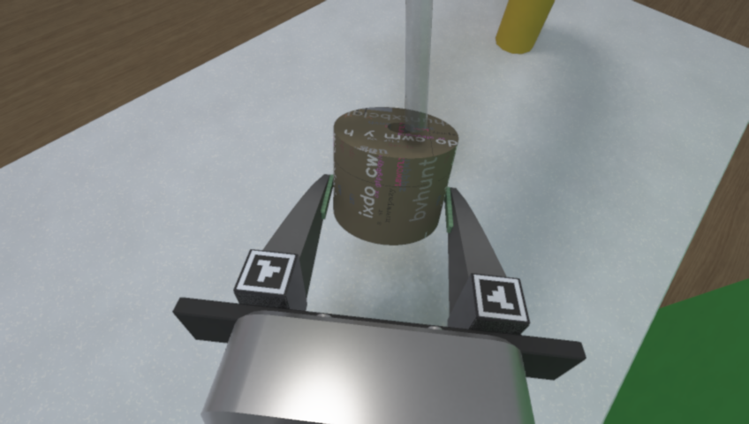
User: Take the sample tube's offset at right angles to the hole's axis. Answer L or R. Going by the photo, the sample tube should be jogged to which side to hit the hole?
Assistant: L

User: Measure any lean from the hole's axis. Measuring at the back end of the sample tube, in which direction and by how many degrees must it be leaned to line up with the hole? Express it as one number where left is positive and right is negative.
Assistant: -7°

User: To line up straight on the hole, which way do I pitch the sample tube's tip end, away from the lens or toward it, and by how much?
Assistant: Toward the lens, 4°

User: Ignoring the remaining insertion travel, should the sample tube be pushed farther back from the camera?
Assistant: Yes.
